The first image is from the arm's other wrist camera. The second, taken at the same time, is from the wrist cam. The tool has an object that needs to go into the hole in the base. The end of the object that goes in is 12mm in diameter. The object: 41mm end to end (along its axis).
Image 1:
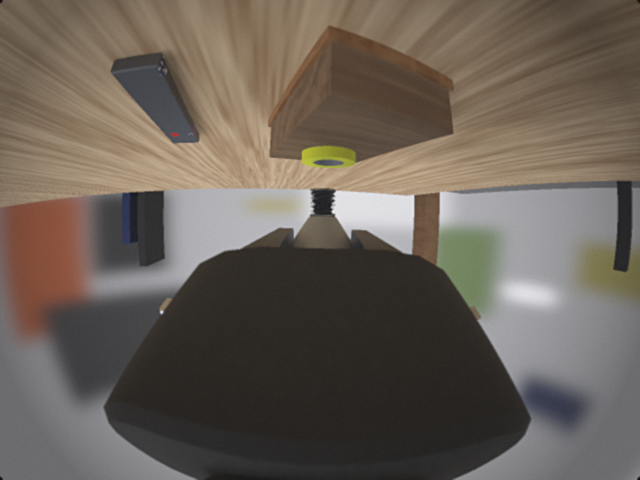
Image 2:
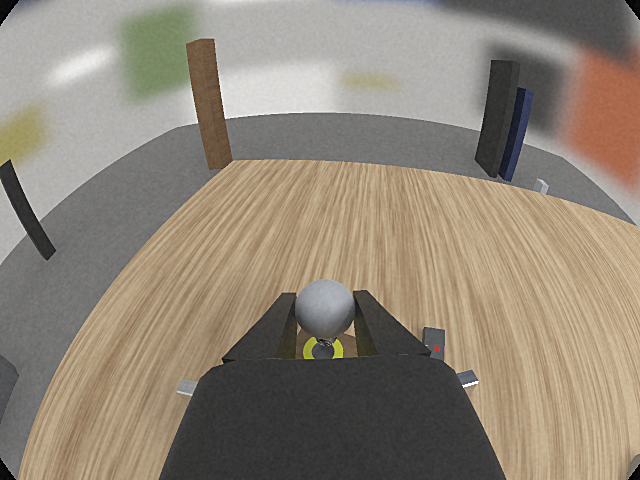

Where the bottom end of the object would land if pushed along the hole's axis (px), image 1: (323, 164)
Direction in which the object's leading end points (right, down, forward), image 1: [0.02, -1.00, -0.10]
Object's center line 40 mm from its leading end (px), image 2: (324, 292)
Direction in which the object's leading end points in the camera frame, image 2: [0.03, 0.76, 0.65]
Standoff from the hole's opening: 11 mm
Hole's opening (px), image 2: (323, 351)
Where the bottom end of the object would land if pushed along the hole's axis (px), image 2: (326, 345)
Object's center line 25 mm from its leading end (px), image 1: (322, 245)
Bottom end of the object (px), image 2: (326, 336)
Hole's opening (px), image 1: (328, 162)

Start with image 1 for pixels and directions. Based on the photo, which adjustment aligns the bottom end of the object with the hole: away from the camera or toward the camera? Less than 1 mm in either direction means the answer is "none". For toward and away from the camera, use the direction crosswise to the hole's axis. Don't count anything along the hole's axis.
Toward

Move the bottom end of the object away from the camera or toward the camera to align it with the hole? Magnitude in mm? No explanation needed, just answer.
Toward, 4 mm

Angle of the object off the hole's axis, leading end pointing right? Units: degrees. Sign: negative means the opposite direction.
0
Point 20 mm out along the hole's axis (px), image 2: (322, 336)
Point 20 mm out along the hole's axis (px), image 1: (327, 209)
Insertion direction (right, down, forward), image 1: [0.02, -1.00, -0.10]
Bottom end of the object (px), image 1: (323, 189)

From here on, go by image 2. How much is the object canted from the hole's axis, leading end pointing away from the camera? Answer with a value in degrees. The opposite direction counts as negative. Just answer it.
0

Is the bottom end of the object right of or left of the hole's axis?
Right
